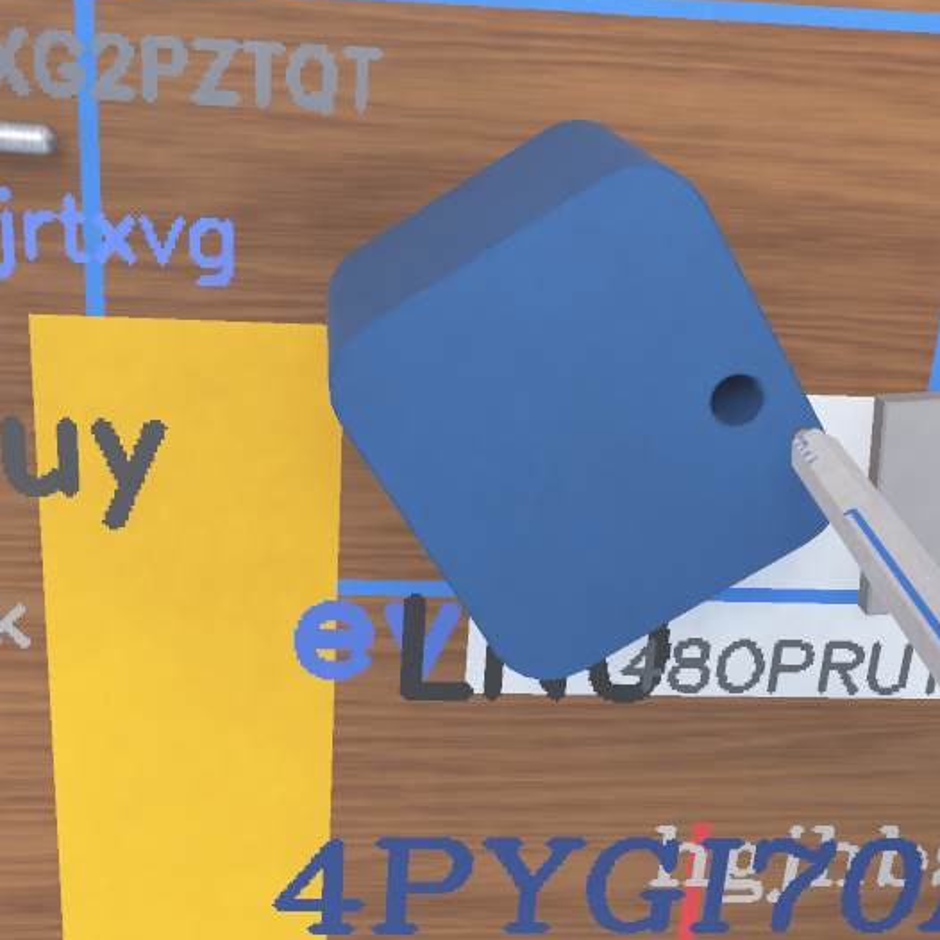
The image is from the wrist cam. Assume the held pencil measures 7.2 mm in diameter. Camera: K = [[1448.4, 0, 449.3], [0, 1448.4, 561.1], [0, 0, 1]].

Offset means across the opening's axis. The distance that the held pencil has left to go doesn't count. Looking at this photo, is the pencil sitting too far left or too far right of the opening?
It's sitting too far right.
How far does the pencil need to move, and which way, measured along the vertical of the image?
3 mm toward the bottom
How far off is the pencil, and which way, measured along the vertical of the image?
3 mm toward the top
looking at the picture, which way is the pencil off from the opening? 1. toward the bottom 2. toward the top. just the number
2
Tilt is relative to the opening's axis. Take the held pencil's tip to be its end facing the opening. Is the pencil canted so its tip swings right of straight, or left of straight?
Right
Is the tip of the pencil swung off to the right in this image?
Yes.
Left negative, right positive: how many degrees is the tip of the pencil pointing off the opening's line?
5°
